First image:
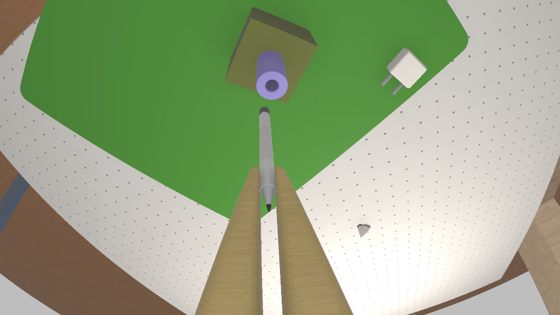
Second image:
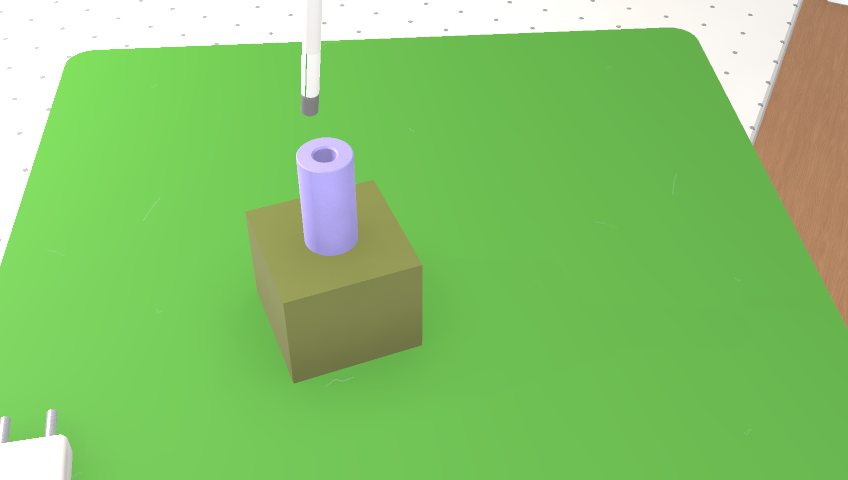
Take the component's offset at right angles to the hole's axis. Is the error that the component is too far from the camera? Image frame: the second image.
Yes
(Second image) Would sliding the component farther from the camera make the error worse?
Yes
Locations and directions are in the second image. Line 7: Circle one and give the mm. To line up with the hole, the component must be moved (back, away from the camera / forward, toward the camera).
Forward, toward the camera, 15 mm
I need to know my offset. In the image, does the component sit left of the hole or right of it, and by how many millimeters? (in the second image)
Left of it, 5 mm
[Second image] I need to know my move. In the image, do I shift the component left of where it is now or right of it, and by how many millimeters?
Right of it, 5 mm
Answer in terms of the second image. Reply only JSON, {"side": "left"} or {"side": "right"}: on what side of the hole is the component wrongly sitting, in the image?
{"side": "left"}
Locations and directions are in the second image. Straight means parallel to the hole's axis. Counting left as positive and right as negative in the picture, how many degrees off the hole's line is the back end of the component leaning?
-5°
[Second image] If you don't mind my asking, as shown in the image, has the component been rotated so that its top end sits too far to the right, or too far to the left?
Its top end sits 5° too far to the right.
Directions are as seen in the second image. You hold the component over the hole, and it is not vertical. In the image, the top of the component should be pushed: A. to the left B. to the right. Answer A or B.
A
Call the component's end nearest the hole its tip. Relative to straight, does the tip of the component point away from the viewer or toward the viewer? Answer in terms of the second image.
away
